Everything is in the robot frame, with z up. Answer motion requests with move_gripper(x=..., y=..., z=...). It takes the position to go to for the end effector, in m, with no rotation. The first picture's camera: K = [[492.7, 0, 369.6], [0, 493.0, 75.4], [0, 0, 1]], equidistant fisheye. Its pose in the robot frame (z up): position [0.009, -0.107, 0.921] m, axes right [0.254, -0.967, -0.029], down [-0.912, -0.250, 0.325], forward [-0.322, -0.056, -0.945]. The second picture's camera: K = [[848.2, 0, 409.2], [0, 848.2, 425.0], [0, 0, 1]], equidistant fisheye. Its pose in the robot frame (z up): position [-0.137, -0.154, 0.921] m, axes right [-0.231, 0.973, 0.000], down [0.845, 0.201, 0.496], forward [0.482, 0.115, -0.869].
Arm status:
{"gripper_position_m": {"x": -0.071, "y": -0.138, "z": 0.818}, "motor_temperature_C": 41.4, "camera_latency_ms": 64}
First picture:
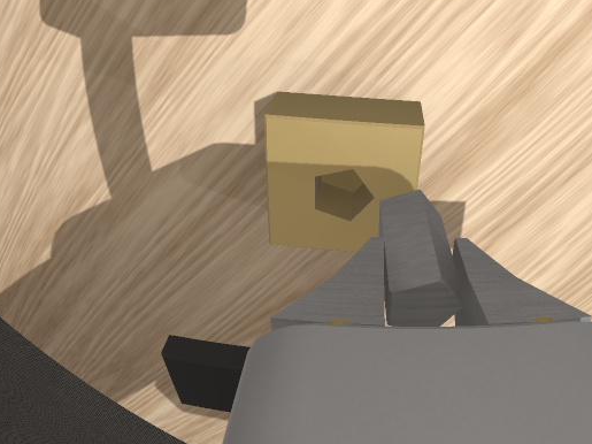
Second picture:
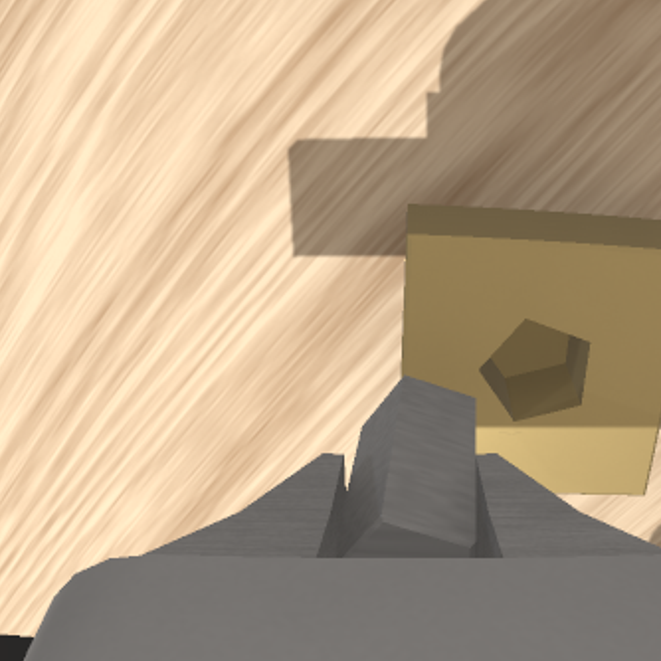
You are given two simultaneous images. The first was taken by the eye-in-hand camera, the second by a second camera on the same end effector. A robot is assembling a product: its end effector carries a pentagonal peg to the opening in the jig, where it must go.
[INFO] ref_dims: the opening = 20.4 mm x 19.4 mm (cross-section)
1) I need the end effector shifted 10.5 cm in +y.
move_gripper(x=-0.071, y=-0.033, z=0.818)
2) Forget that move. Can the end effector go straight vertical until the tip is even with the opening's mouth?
move_gripper(x=-0.071, y=-0.138, z=0.804)
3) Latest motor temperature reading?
41.4 C
